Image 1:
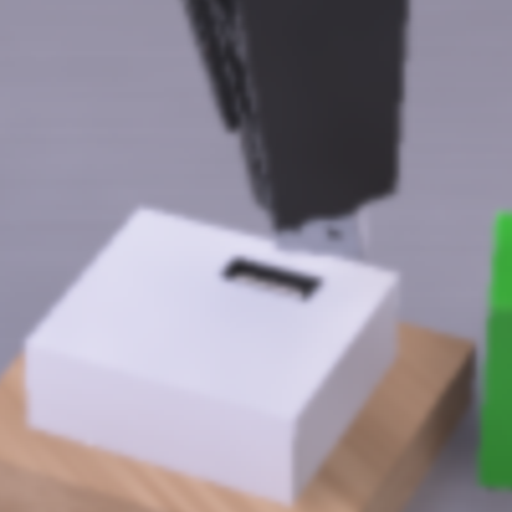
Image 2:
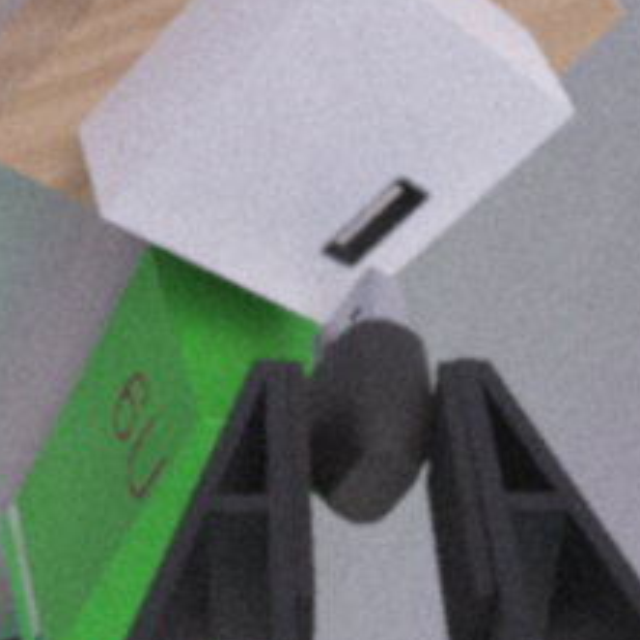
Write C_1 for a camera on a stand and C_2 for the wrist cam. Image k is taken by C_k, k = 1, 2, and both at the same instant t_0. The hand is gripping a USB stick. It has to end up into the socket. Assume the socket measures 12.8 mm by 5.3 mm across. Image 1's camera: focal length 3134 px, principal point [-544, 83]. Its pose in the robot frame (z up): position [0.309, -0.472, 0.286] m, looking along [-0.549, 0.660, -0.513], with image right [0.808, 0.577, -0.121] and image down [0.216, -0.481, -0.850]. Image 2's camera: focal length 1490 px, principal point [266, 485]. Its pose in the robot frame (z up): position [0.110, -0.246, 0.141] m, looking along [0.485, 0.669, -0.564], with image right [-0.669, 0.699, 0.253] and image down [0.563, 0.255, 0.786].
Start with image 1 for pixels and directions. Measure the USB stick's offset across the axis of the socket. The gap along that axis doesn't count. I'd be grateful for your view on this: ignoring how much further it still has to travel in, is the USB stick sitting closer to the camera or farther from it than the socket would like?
closer
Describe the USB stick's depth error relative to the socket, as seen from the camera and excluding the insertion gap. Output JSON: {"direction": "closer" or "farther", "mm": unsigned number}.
{"direction": "closer", "mm": 2}
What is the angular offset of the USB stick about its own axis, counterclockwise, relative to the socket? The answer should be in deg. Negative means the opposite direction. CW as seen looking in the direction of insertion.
10
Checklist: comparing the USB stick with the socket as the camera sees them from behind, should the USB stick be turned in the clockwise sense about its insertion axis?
Yes
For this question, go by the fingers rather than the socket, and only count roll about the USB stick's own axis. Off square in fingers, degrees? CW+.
+32°
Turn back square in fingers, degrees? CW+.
-32°
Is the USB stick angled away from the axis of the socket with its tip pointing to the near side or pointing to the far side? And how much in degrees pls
far side, 18 degrees
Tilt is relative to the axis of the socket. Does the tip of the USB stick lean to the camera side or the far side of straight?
It leans to the far side, by 18°.
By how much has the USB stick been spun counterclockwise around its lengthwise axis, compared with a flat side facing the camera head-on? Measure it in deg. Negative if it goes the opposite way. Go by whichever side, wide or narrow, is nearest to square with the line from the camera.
-20
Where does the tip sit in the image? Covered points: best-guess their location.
[322, 243]
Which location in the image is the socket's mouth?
[271, 278]
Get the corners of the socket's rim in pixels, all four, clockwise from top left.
[235, 257], [322, 280], [307, 300], [220, 276]
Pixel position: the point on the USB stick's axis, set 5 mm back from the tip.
[318, 221]
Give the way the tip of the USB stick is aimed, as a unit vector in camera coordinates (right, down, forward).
[0.31, 0.64, 0.70]
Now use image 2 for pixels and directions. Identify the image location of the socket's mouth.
[375, 223]
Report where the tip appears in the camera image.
[355, 311]
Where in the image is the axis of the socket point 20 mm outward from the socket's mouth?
[430, 353]
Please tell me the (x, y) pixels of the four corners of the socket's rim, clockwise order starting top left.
[321, 251], [400, 177], [430, 195], [351, 267]
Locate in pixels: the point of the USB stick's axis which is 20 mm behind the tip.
[366, 420]
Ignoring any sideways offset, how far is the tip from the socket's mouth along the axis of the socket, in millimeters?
7 mm
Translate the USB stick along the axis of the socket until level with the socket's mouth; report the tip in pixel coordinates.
[337, 265]
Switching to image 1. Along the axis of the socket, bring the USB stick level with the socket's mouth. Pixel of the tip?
[321, 288]
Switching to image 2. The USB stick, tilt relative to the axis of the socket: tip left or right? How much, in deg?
right, 9 degrees
